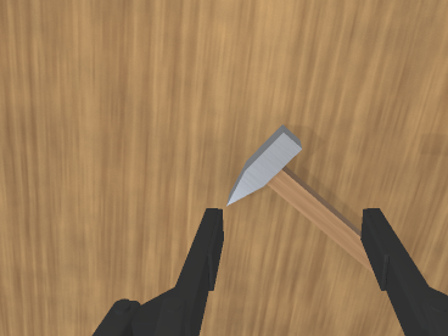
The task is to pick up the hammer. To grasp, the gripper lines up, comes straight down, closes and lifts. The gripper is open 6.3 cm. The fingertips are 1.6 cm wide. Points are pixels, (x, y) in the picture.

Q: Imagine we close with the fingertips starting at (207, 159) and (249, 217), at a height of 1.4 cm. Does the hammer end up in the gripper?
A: Yes.
